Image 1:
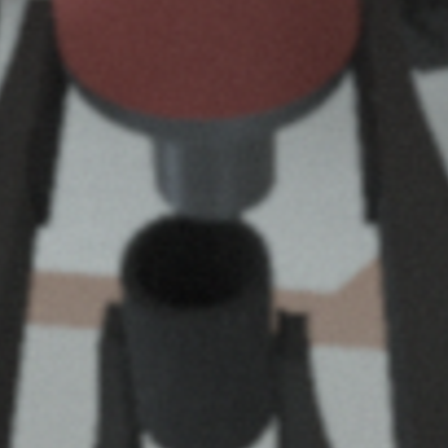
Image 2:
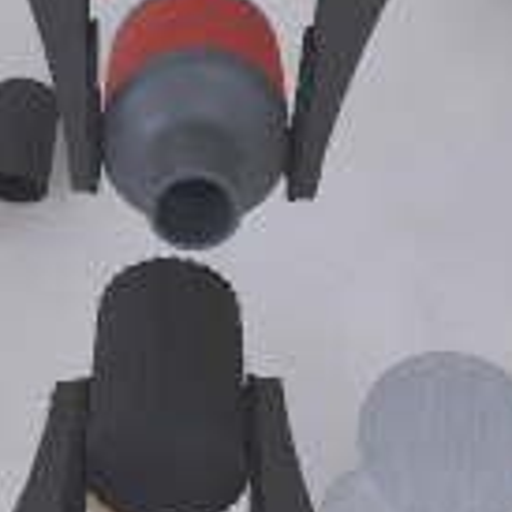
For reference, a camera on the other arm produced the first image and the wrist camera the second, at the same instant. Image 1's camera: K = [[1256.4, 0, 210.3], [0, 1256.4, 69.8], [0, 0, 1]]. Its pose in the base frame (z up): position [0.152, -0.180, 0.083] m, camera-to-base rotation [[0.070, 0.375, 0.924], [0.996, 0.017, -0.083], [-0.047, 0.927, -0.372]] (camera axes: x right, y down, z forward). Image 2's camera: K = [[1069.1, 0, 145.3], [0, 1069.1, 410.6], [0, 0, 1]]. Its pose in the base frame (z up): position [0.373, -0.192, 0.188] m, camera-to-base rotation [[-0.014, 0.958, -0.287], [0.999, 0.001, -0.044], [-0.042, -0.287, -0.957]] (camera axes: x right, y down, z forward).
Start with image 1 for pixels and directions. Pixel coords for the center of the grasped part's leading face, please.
(195, 262)

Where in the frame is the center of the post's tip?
(215, 177)

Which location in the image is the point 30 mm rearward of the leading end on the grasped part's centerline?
(206, 401)

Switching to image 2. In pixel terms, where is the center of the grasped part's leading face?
(169, 314)

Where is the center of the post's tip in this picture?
(194, 212)

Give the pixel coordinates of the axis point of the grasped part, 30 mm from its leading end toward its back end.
(166, 468)

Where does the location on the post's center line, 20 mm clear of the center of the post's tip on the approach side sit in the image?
(194, 291)

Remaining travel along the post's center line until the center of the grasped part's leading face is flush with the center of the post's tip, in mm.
20 mm

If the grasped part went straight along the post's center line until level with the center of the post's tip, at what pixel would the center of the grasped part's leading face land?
(171, 236)

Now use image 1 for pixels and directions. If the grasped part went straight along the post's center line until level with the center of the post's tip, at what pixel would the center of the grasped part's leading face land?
(188, 151)

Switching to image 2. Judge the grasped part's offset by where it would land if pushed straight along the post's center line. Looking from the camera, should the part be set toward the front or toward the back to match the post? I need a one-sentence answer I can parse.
It should be set toward the front.

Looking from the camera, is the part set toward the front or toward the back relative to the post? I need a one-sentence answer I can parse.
It is set toward the back.

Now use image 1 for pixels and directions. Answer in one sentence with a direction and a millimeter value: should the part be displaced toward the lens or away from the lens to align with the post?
It should be displaced 5 mm toward the lens.

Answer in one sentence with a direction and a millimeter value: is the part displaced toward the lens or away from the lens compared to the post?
It is displaced 5 mm away from the lens.
